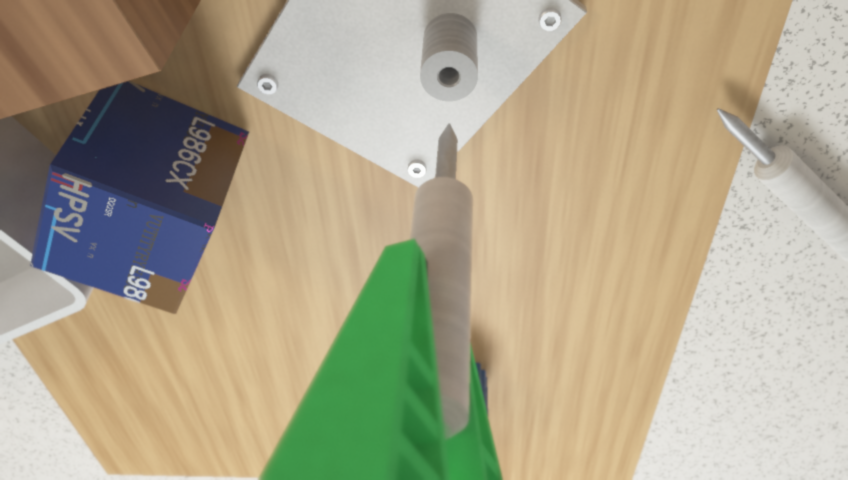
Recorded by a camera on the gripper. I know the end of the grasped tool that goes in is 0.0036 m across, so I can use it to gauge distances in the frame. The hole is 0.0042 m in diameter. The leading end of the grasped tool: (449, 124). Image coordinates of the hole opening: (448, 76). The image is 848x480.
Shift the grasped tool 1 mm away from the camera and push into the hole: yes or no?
No. That move goes the wrong way. Tilt the grasped tool's rear end 2 deg away from the camera, pivoting on its leading end. Shift the grasped tool 1 mm towards the camera. Then push it straight in.
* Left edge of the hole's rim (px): (438, 76)
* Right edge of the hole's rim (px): (459, 77)
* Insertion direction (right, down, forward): [0.04, -0.70, 0.71]
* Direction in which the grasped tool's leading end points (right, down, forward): [0.06, -0.67, 0.74]
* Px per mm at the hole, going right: 5.0
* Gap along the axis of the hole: 14 mm
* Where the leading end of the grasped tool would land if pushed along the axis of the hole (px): (450, 83)
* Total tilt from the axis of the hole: 3 deg
